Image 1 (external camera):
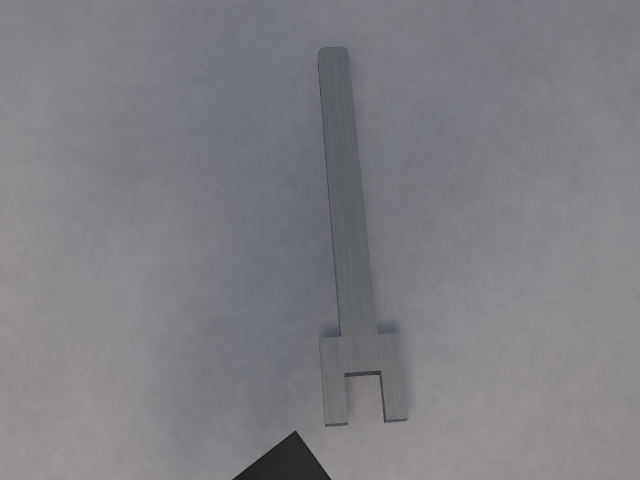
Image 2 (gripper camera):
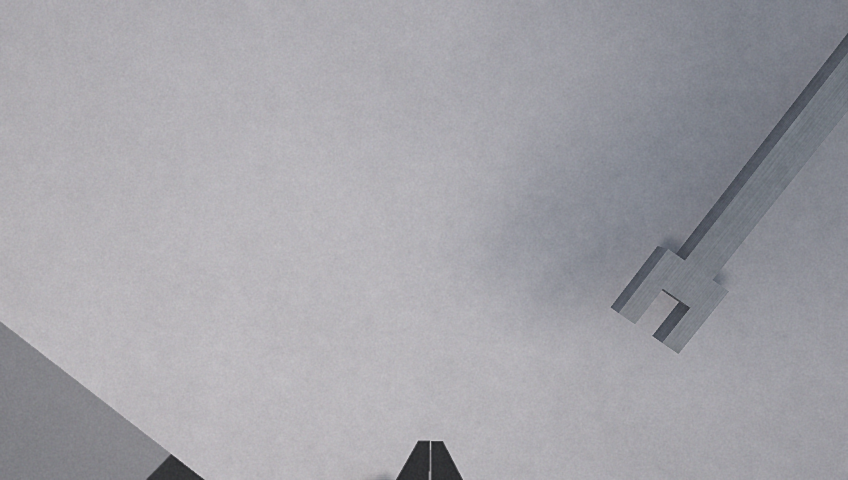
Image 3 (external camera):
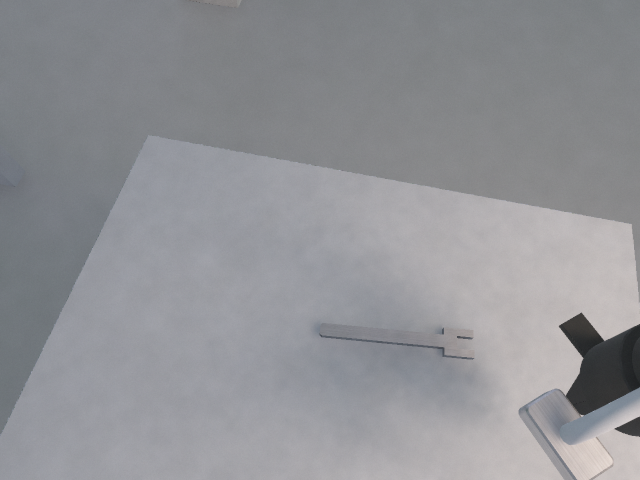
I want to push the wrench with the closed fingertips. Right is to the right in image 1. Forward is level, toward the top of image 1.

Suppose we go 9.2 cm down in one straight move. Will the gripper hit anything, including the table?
Yes.
